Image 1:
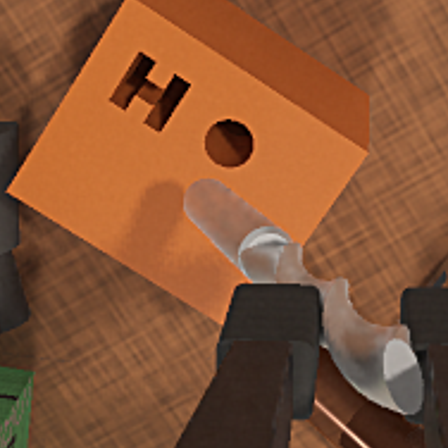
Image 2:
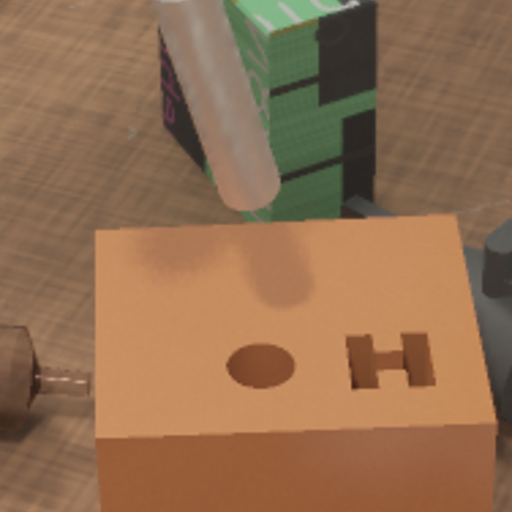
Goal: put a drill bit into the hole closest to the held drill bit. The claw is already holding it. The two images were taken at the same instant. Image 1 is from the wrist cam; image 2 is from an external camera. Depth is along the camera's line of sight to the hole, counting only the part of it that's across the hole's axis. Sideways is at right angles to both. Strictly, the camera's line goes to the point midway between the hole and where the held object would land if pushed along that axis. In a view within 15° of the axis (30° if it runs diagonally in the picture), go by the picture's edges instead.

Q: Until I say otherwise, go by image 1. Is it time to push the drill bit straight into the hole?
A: Not yet. Swing the drill bit's tail end 14° left and 14° away from the camera, pivoting on its leading end. Move the drill bit 2.8 mm towards the camera. Then push it straight in.
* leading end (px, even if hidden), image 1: (206, 201)
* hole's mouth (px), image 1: (229, 143)
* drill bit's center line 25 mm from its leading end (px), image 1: (238, 229)
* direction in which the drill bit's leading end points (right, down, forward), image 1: [-0.30, -0.17, 0.94]
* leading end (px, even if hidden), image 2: (251, 189)
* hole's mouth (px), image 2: (260, 365)
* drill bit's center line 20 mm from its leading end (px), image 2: (219, 97)
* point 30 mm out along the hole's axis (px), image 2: (257, 192)
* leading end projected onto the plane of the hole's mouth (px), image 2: (254, 353)
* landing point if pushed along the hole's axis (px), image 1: (224, 157)

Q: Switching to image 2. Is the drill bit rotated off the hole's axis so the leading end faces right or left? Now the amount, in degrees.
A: 11° right

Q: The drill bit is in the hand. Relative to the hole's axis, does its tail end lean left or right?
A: left
